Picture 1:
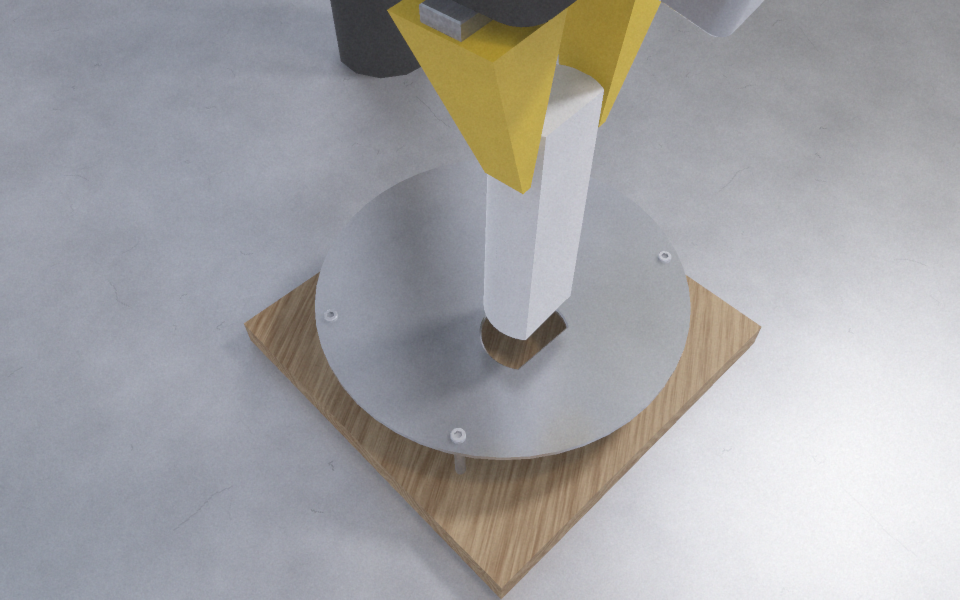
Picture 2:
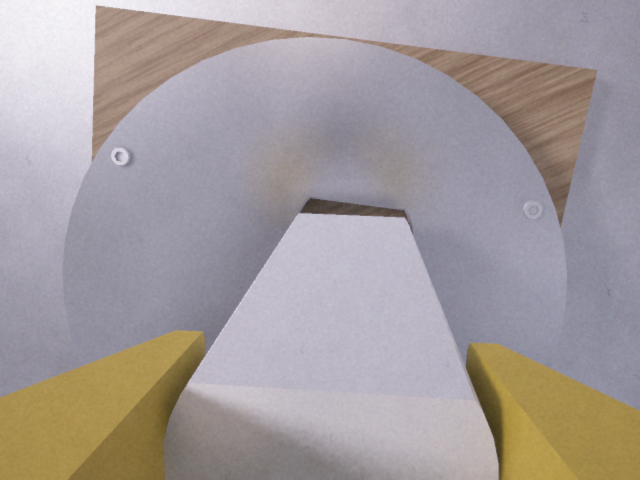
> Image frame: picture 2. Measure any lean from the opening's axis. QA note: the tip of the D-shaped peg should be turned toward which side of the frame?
Left

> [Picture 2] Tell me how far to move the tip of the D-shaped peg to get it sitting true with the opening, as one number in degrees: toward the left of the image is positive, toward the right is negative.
2°

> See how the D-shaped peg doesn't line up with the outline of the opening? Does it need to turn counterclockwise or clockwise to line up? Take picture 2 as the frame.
clockwise

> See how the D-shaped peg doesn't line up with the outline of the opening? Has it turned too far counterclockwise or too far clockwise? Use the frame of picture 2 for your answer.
counterclockwise

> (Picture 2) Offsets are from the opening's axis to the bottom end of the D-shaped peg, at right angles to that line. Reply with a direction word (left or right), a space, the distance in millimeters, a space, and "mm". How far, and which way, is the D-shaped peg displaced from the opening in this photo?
left 1.2 mm

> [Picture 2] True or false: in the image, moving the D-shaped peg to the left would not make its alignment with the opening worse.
False
